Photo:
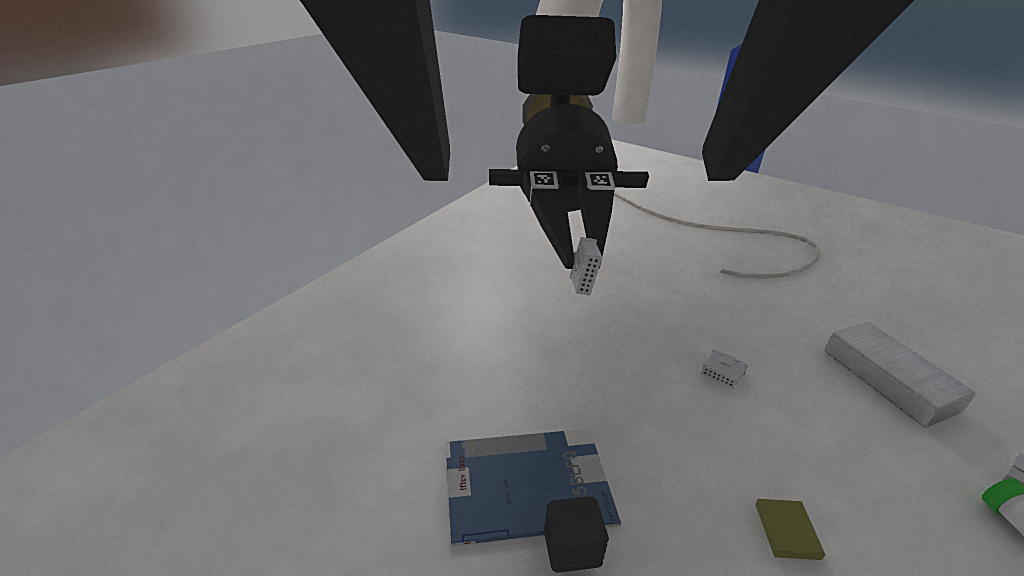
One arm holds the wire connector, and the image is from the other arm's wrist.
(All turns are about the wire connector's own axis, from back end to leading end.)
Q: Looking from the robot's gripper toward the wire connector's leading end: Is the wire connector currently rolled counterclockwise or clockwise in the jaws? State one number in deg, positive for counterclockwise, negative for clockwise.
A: 10

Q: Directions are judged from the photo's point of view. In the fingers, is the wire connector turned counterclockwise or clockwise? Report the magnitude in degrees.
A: Clockwise, 10 degrees

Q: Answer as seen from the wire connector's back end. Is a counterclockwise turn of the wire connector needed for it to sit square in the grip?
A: No
